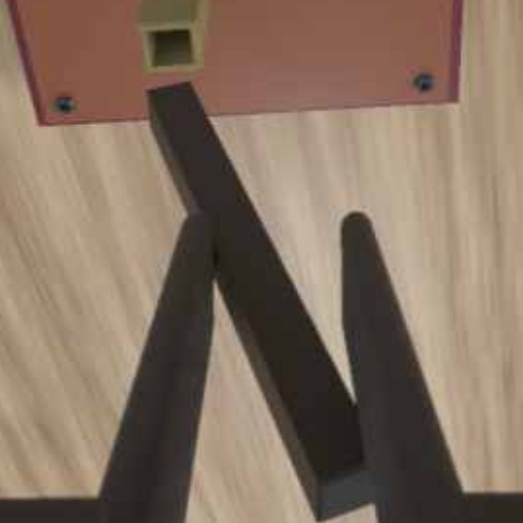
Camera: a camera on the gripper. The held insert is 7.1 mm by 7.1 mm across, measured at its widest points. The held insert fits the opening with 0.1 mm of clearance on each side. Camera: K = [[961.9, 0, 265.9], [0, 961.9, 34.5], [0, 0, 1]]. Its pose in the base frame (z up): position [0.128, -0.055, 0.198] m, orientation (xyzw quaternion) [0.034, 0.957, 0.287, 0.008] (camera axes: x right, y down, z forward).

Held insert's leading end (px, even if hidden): [168, 102]
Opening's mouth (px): [170, 47]
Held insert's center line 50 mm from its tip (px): [277, 336]
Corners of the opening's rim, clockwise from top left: [146, 31], [189, 28], [194, 64], [151, 66]
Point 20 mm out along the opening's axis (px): [160, 122]
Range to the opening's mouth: 16.3 cm

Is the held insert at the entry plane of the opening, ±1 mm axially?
No
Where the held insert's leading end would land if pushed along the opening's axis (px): [174, 59]
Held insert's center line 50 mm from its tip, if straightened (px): [134, 364]
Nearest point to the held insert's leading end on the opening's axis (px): [164, 90]

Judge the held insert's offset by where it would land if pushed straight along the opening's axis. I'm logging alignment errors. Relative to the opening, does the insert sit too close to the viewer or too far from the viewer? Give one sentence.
It sits too far from the viewer.

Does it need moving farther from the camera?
No.

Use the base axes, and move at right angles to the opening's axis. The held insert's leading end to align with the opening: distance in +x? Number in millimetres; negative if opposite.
0

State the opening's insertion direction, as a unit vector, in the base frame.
[0.00, 0.00, -1.00]

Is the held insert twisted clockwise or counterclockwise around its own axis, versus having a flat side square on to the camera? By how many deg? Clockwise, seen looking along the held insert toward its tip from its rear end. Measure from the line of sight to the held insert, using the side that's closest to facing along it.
Clockwise, 16 degrees

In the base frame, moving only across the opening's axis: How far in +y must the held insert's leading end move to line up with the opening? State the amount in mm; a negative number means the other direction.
-2

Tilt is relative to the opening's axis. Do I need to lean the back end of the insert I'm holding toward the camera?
No.

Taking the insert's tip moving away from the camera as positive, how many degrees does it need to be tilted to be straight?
-5°

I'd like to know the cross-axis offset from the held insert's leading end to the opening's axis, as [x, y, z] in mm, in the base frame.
[0.4, -2.3, 0.0]
